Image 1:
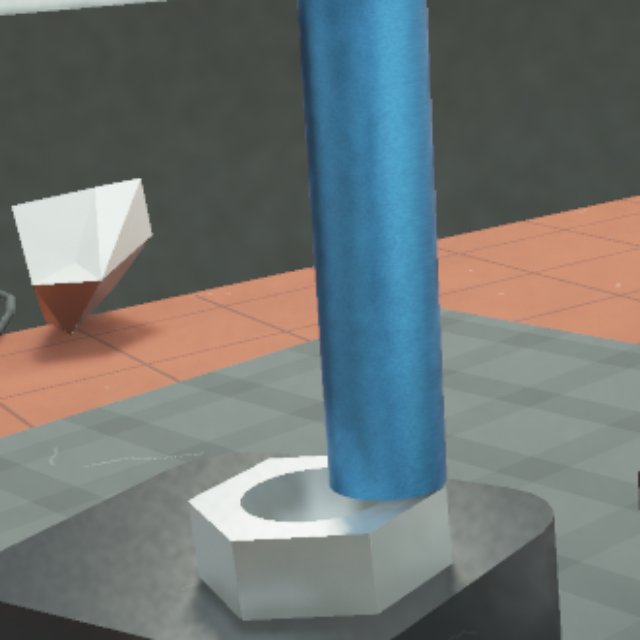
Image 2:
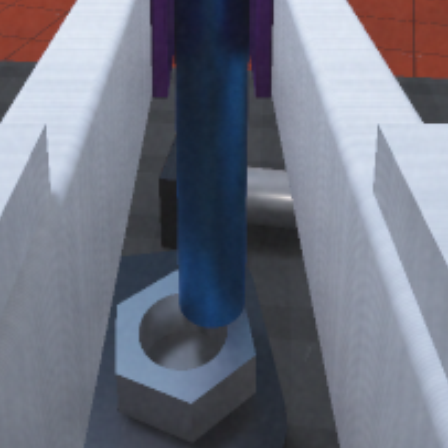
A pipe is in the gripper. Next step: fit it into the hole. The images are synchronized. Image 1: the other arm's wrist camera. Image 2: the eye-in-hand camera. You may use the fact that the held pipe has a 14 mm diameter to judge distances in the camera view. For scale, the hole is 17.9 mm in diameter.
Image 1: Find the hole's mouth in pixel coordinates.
(315, 493)
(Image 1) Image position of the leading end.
(388, 480)
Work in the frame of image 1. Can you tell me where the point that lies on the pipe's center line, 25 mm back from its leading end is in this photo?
(376, 272)
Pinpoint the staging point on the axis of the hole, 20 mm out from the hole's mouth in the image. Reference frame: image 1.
(296, 330)
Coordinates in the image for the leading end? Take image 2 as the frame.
(211, 300)
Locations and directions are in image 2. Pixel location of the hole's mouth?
(183, 329)
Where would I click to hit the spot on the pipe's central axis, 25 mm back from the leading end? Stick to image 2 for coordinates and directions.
(211, 198)
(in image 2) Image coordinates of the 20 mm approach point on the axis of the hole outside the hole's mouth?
(180, 248)
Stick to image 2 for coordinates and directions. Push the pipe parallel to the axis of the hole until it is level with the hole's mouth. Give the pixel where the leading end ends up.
(211, 302)
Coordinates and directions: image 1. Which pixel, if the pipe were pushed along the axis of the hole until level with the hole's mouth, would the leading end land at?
(388, 484)
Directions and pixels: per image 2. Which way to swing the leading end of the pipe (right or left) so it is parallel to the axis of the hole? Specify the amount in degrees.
1 deg right
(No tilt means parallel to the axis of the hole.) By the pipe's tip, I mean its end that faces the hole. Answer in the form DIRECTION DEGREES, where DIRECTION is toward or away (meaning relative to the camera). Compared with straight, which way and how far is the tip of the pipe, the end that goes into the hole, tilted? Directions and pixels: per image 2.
toward 3
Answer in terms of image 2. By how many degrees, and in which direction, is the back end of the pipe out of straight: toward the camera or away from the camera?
3°, away from the camera
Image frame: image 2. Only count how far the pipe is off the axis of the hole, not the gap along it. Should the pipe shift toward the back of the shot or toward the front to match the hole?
Toward the front
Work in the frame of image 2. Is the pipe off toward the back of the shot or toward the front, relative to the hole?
Toward the back
